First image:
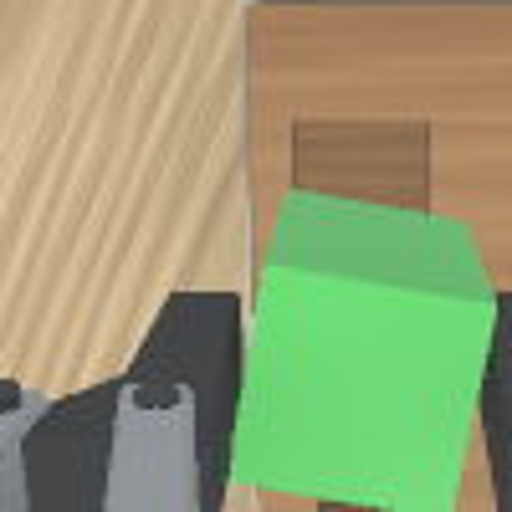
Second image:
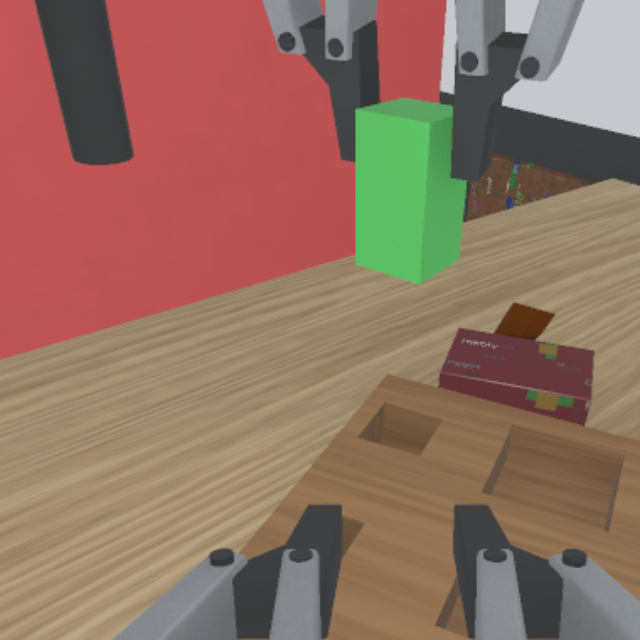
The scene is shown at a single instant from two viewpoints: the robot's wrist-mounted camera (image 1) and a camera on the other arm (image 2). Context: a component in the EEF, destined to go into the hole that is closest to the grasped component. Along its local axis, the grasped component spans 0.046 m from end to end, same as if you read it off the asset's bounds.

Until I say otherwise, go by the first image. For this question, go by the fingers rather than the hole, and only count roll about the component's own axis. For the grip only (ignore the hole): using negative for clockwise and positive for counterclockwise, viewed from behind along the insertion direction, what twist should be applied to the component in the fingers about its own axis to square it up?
10°
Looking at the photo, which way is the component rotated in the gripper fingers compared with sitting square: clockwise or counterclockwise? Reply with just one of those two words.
clockwise
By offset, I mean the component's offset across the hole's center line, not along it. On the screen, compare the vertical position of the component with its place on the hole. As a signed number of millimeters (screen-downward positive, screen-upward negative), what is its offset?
+2.3 mm
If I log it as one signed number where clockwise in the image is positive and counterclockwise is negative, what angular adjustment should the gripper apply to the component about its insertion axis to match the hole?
-11°
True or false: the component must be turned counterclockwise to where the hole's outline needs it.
True
